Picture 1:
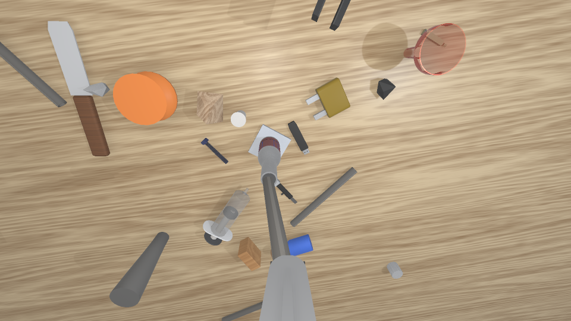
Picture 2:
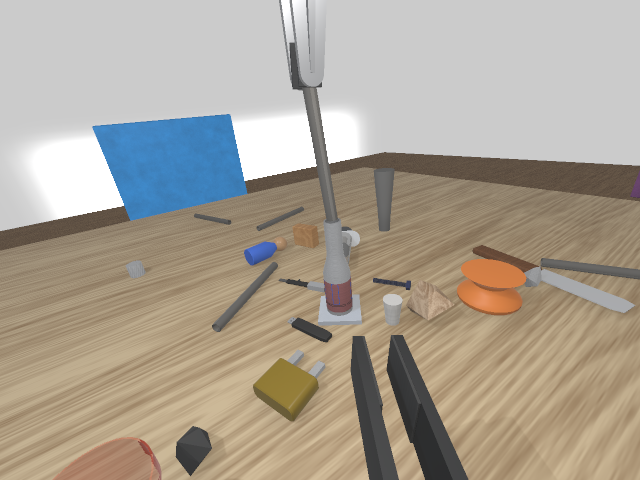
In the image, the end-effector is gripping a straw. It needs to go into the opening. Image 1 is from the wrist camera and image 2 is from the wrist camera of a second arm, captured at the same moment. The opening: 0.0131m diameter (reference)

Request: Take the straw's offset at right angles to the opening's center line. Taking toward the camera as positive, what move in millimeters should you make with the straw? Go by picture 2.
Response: 1.9 mm
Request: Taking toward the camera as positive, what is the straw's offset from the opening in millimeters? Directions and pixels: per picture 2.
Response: -1.9 mm
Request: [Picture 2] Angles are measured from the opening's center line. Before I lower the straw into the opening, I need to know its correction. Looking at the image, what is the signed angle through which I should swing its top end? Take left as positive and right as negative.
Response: -4°
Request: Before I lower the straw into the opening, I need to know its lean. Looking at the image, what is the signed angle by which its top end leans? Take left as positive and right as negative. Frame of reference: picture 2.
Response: 4°
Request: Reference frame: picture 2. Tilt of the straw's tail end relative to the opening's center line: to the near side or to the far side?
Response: near side
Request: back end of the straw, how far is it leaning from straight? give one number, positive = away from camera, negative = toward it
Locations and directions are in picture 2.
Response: -3°
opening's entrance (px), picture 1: (269, 179)
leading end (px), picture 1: (268, 181)
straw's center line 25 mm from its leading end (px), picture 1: (270, 194)
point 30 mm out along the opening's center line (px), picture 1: (268, 196)
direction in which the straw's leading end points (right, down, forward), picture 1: [-0.16, -0.37, 0.92]
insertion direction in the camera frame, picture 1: [-0.07, -0.39, 0.92]
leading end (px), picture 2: (332, 218)
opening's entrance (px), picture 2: (332, 220)
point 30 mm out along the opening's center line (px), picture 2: (329, 187)
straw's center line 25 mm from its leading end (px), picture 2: (327, 192)
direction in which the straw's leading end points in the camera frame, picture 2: [0.18, 0.87, 0.45]
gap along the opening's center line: 1.0 mm
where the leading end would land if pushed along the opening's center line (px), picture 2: (332, 219)
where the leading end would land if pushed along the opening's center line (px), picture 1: (268, 180)
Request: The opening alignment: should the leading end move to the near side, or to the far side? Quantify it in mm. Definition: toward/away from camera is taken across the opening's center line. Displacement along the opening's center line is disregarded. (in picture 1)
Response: near side, 1.7 mm
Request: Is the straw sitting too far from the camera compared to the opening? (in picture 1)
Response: Yes
